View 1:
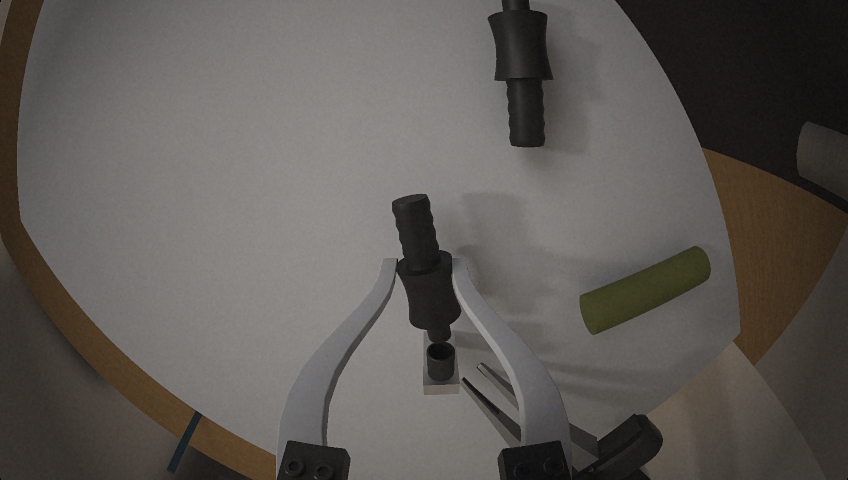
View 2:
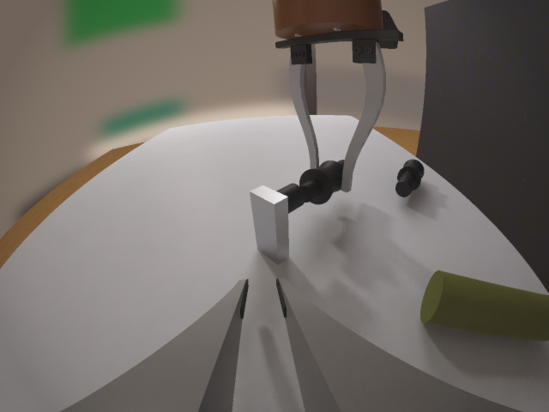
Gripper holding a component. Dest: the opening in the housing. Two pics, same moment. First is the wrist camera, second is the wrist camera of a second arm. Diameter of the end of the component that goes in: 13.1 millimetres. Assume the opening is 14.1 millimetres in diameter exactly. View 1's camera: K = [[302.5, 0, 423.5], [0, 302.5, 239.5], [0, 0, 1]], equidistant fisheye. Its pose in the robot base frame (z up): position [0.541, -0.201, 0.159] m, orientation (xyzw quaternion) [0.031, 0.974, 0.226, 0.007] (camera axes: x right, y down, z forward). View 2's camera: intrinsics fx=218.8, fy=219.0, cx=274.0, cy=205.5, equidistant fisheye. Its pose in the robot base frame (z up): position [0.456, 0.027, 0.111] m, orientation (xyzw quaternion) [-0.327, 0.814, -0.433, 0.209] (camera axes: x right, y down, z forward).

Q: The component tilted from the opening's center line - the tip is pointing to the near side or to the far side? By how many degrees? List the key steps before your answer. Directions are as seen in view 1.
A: If it were straight, the component would be seen about 46° from end-on
It's seen about 52° from end-on
Its tail end leans 52 - 46 = 6° to the far side, so its tip points to the near side
=> 6° to the near side
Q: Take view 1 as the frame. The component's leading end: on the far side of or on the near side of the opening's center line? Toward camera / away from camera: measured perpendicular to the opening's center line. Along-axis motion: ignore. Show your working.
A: View 1: tip at (440, 336), opening at (440, 350)
View 2: tip at (304, 194), opening at (296, 194)
Let g be the gap along the axis, d the offset away from view 1's camera, and s the offset to the right in view 1
s ≈ -0.3 mm
In view 1 it looks 8.3 mm out along the axis: 0.68 g + 0.73 d = 8.3
In view 2 it looks 5.0 mm out along the axis: 0.77 g - 0.4 d + 0.5 s = 5.0
Solving: g = 8.5 mm, d = 3.5 mm
=> far side
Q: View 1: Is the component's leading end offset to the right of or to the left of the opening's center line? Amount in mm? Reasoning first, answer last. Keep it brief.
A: Tip at (440, 336), opening at (440, 350)
Gap along the axis ≈ 8.5 mm
Pushed straight in, it lands at (440, 346)
Its miss has a component of 0.5 px left
Scale that way ≈ 1.72 px/mm
Offset = 0.5 / 1.72 = 0.3 mm
=> 0.3 mm left
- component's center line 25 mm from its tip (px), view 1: (432, 300)
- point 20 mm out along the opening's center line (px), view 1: (440, 325)
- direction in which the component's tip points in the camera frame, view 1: [0.20, 0.92, 0.34]
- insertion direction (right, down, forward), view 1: [0.04, 0.90, 0.44]
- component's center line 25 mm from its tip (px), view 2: (320, 183)
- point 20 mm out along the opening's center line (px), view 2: (314, 184)
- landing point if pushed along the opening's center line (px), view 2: (296, 198)
